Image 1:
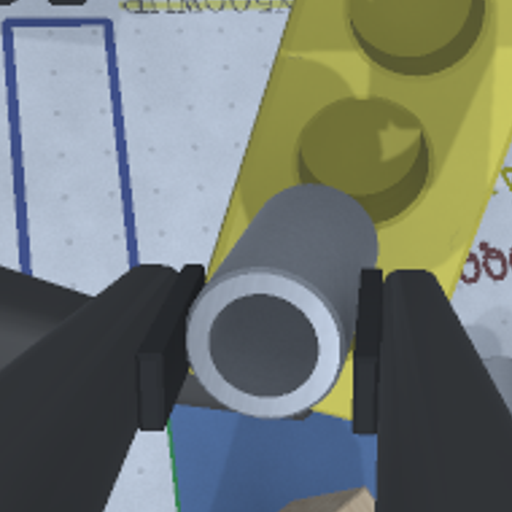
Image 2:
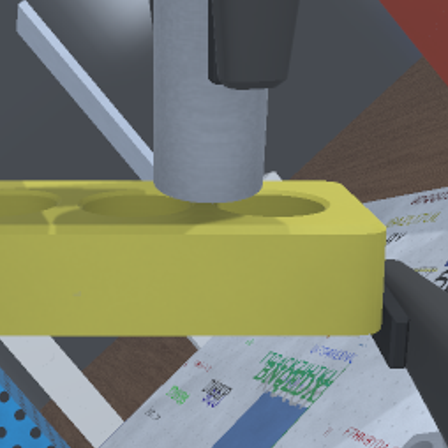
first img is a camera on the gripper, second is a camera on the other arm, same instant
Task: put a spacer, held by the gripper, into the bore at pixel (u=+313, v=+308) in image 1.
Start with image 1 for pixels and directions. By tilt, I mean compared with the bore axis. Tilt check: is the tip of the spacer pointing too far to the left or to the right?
right
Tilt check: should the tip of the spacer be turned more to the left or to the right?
left
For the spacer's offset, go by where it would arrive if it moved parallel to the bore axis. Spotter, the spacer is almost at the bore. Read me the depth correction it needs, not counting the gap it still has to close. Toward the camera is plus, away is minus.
-10.6 mm
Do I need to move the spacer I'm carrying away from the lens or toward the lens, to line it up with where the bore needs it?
I need to move it away from the lens.
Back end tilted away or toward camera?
toward
